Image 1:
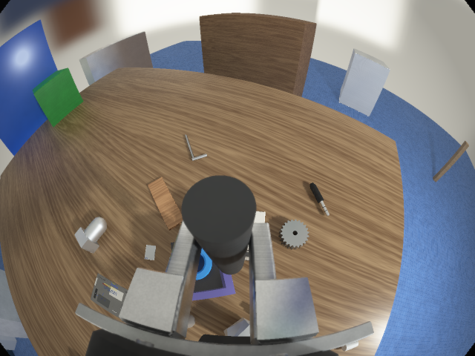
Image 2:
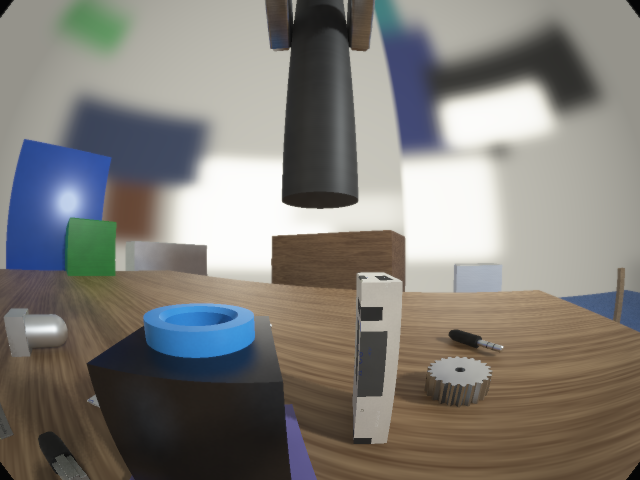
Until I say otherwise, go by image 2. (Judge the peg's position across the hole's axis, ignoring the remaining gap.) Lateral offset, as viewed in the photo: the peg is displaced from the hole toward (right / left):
Right
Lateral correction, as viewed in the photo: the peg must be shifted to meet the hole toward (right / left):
Left
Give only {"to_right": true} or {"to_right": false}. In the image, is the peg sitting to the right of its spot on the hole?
{"to_right": true}
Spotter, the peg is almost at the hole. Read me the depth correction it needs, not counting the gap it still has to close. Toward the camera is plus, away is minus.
-13.8 mm
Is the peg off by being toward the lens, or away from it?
Toward the lens, 13.8 mm.
